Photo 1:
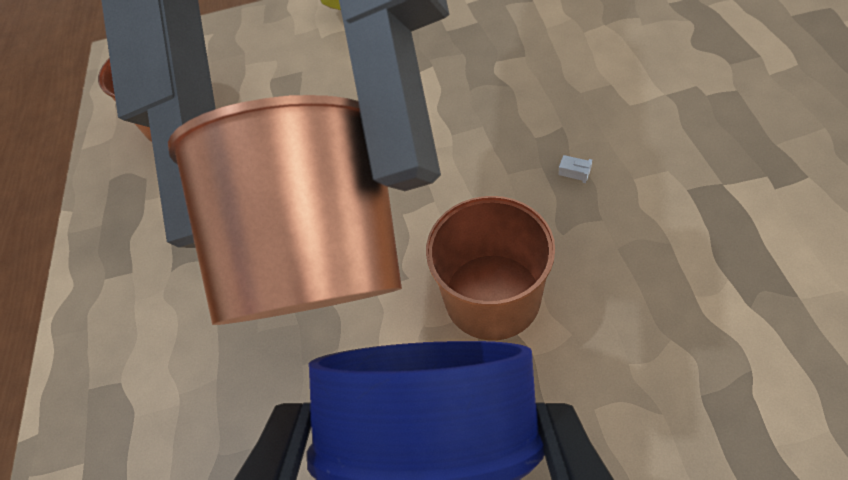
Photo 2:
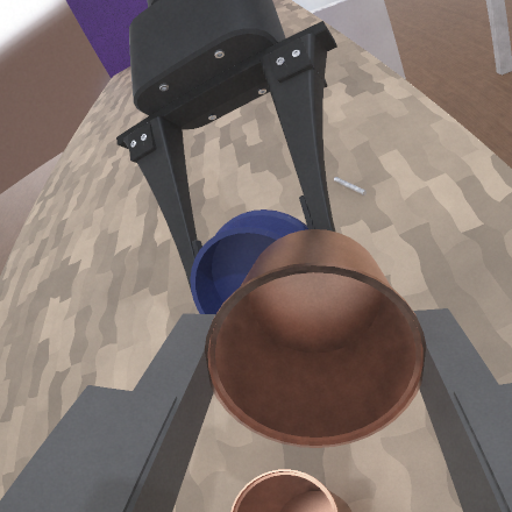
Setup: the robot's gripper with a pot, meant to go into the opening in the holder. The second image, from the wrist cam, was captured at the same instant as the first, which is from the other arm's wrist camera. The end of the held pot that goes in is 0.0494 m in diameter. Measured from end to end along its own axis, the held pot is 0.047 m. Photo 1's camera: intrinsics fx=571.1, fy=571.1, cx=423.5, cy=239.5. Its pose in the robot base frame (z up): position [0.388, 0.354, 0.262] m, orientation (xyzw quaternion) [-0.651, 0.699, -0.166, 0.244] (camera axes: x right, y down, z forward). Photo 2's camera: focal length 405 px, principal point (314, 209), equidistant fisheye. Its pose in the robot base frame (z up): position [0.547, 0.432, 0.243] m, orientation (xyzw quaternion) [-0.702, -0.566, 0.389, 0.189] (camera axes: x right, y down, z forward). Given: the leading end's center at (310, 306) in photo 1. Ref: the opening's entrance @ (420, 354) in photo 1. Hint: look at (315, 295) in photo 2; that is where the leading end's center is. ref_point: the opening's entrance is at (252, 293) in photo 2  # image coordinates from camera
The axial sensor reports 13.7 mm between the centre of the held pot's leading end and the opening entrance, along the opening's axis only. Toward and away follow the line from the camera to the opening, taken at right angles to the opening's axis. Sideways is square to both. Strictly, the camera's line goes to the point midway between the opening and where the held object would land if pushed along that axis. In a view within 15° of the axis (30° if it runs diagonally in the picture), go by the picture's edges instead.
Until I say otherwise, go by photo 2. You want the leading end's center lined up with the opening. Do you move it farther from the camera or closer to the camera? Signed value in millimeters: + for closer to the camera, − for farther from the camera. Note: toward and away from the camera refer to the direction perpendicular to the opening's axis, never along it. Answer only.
-19
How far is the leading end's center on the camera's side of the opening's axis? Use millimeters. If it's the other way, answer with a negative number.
19
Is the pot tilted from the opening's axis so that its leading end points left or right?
left
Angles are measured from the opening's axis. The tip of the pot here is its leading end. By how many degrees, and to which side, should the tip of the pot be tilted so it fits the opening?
7° to the right
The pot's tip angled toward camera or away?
away
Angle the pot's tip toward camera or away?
toward
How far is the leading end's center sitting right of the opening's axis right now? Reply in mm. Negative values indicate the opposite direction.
21
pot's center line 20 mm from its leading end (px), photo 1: (297, 233)
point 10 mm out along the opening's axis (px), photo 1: (418, 315)
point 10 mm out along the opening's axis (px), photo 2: (245, 303)
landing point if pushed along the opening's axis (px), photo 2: (320, 281)
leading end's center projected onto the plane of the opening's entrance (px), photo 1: (312, 358)
